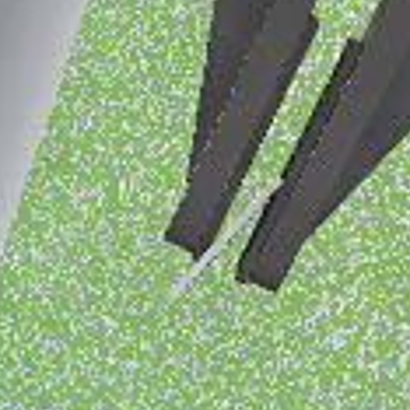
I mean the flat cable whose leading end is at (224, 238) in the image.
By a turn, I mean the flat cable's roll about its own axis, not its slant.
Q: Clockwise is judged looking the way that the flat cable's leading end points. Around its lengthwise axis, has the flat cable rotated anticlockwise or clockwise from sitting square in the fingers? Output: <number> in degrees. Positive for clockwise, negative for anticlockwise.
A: -17
